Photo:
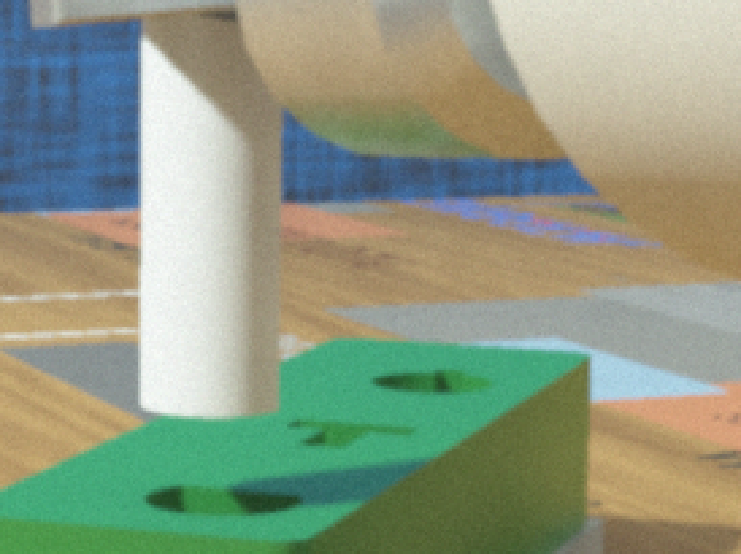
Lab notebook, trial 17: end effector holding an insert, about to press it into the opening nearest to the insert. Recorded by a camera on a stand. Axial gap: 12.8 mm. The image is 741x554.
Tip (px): [213, 404]
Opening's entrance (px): [223, 499]
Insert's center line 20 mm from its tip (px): [214, 249]
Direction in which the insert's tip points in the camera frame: [-0.01, 0.98, 0.18]
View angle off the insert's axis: 80°
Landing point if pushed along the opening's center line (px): [212, 501]
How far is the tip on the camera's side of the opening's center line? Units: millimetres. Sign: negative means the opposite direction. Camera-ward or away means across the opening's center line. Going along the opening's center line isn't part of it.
1.5
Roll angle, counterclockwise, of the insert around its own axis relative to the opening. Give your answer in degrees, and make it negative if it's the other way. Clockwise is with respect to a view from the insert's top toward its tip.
-43
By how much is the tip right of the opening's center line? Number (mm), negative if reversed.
-1.4
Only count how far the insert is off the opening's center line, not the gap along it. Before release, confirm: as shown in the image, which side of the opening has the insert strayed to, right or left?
Left
